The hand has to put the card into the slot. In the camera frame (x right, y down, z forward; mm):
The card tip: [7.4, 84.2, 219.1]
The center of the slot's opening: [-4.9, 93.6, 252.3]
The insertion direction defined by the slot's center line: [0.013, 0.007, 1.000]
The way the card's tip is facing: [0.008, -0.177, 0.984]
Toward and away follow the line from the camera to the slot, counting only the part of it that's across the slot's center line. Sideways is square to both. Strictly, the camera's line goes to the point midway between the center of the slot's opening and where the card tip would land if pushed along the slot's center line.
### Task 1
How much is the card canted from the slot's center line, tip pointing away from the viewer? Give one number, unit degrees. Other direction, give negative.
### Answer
-11
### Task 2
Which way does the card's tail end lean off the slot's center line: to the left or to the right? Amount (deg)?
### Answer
right, 1°
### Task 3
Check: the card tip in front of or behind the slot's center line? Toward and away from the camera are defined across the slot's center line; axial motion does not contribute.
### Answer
in front
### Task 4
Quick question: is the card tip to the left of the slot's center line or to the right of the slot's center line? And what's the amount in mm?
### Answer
right, 13 mm
